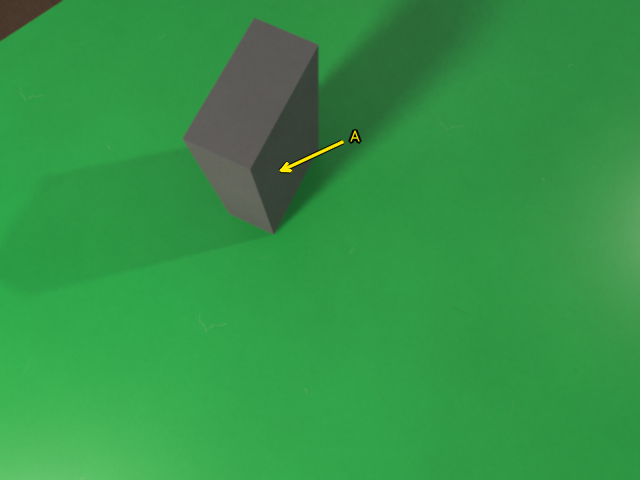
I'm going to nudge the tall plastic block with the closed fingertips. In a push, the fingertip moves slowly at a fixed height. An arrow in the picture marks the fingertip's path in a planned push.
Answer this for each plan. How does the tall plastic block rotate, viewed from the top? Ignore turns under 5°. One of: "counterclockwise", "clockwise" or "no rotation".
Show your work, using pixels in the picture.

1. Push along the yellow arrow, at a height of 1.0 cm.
Center of mass: [265, 144]
Path: [342, 142] to [281, 170]
The line of the push goes through the center of mass.
The fingertip meets that side 52° from head-on, so it slides along it, and the force ends up right of the center of mass.
That turns it counterclockwise.
Answer: counterclockwise
